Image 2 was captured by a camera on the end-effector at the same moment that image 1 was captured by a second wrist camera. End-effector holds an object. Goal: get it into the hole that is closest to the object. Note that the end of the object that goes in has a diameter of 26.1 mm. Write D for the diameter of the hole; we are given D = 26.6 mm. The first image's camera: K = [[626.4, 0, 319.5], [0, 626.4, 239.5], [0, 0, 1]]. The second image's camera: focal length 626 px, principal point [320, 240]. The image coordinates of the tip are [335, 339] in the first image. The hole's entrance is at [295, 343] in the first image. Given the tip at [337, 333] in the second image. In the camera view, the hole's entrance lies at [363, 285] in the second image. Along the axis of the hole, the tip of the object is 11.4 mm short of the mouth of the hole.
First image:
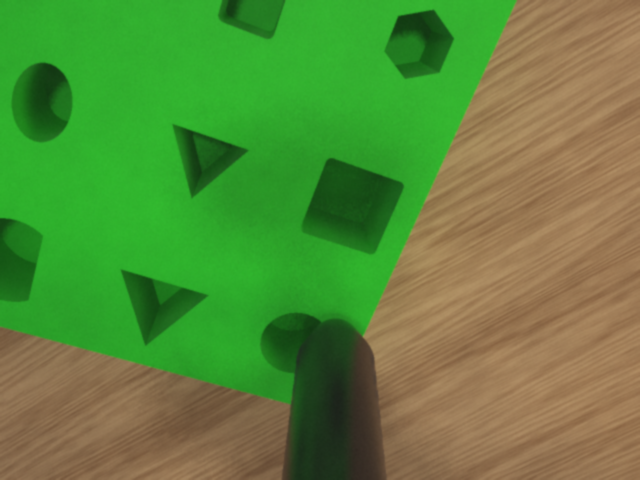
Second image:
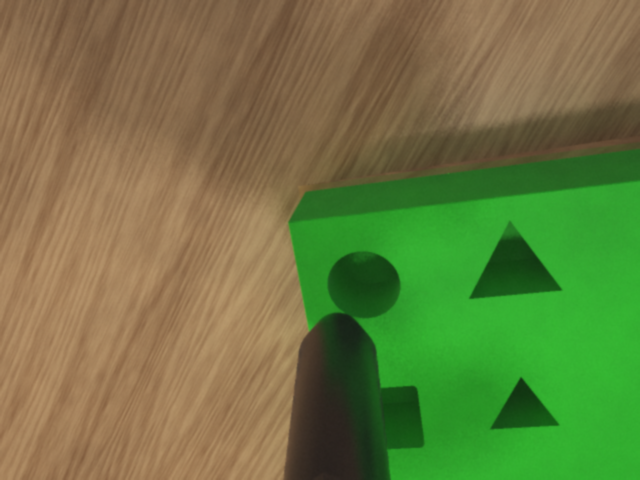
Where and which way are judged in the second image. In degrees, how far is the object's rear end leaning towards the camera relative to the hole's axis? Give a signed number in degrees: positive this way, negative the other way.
1.1

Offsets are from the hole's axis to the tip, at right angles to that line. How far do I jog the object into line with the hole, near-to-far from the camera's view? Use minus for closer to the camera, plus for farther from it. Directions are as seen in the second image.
-15.2 mm

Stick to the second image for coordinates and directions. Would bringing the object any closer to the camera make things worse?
No

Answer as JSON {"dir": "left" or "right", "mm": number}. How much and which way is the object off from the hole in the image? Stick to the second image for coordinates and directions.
{"dir": "left", "mm": 5.8}

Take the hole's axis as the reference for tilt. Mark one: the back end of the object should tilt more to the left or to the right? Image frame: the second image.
left
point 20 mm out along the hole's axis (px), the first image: [297, 374]
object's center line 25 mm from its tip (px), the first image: [335, 378]
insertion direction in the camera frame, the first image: [-0.06, -0.38, 0.92]
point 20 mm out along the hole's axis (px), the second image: [359, 310]
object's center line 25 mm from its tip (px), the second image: [337, 371]
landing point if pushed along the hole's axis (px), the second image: [340, 319]
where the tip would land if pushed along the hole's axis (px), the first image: [333, 323]

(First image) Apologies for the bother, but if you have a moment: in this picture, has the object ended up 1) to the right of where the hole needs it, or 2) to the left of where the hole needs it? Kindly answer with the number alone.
1
